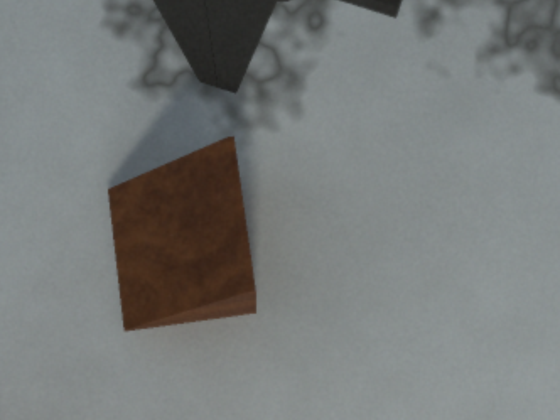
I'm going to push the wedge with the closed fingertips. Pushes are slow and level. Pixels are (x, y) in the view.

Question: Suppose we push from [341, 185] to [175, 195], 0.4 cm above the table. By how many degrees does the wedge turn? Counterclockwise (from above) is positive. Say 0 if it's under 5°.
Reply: 52
